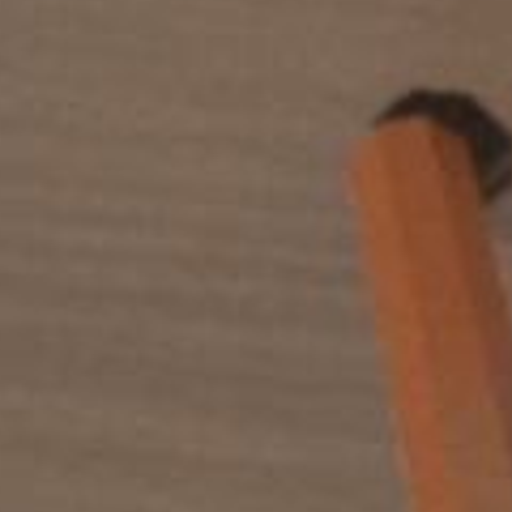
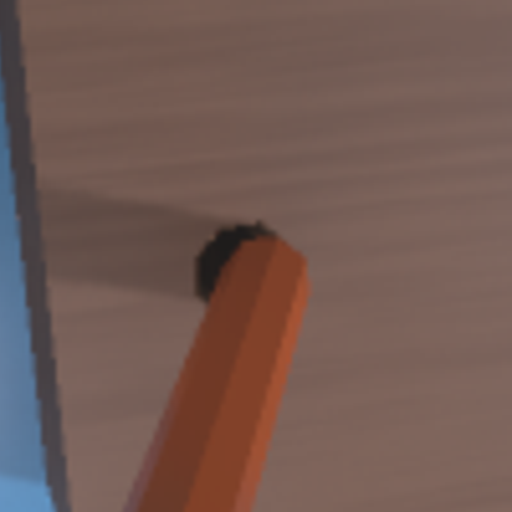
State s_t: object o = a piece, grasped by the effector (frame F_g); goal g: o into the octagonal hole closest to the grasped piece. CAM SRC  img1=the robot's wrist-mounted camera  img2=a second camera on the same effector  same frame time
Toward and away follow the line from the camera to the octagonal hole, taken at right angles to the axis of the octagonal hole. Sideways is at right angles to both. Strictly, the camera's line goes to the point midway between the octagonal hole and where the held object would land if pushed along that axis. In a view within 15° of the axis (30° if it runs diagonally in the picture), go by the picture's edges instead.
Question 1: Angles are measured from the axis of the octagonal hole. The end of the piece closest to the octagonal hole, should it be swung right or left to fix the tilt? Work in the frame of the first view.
It should be swung right.
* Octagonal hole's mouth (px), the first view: (443, 155)
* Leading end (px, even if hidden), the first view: (408, 169)
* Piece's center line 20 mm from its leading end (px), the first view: (448, 344)
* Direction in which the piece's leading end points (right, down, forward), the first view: [-0.22, -0.59, 0.77]
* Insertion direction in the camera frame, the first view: [0.12, -0.59, 0.80]
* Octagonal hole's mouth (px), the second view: (243, 272)
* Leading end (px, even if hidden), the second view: (267, 276)
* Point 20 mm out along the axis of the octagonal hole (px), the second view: (299, 350)
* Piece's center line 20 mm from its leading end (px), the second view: (239, 359)
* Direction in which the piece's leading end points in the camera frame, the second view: [0.17, -0.47, 0.86]
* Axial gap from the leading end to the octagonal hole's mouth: 2 mm
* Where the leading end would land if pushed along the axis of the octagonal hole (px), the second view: (262, 269)
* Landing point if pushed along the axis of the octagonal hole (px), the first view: (416, 153)
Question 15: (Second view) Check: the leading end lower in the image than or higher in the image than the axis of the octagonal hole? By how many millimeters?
0 mm
